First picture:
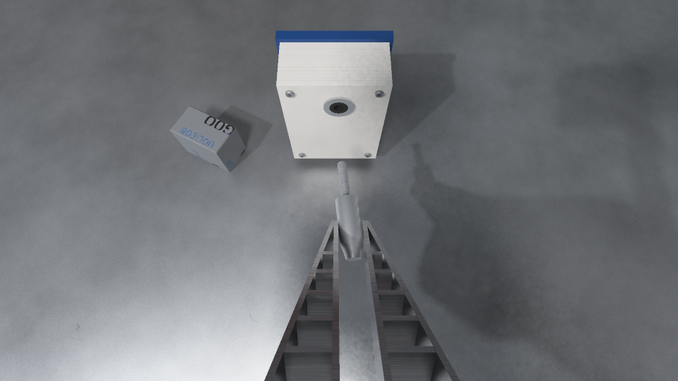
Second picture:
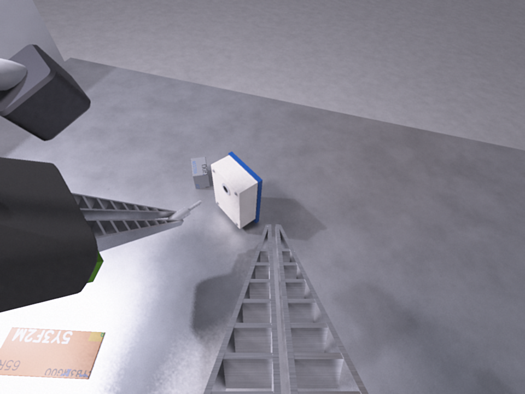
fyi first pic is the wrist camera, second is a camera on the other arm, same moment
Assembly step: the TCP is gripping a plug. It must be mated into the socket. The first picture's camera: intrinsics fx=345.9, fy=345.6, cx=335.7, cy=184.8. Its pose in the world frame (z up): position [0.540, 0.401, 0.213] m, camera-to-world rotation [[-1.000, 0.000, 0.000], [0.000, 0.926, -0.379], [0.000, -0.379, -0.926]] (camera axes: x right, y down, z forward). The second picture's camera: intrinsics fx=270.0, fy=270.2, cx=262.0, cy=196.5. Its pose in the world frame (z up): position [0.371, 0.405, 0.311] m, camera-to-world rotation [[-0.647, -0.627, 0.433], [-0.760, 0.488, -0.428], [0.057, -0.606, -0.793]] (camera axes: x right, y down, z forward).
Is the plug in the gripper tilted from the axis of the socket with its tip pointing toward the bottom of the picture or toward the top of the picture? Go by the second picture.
up

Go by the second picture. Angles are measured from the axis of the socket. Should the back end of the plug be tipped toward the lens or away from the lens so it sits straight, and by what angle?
Away from the lens, 6°

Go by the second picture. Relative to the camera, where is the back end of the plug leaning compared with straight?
Toward the camera

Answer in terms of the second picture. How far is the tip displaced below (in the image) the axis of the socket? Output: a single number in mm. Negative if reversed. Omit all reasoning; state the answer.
-1.6

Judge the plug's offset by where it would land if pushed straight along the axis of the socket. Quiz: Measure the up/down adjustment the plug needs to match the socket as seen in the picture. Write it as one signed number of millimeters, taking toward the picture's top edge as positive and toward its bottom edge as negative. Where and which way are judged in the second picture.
-1.6 mm

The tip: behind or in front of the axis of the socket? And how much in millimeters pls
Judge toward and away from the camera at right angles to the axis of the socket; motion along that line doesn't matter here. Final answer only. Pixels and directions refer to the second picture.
in front, 4.4 mm

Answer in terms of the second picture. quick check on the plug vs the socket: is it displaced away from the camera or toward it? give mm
toward the camera, 4.4 mm

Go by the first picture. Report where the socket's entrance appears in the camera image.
(338, 108)

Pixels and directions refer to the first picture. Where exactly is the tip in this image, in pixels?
(341, 162)

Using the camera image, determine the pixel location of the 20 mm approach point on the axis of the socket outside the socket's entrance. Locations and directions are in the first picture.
(338, 143)

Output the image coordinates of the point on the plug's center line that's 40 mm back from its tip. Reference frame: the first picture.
(352, 249)

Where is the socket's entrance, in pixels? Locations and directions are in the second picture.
(225, 189)

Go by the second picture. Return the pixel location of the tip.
(201, 201)

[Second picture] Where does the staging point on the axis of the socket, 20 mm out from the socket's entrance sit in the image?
(210, 197)

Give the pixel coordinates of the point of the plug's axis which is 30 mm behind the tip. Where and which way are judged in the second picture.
(177, 216)

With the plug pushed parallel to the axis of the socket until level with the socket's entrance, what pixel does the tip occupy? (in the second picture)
(225, 187)

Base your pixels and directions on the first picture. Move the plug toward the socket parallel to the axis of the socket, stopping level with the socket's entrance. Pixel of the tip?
(341, 102)
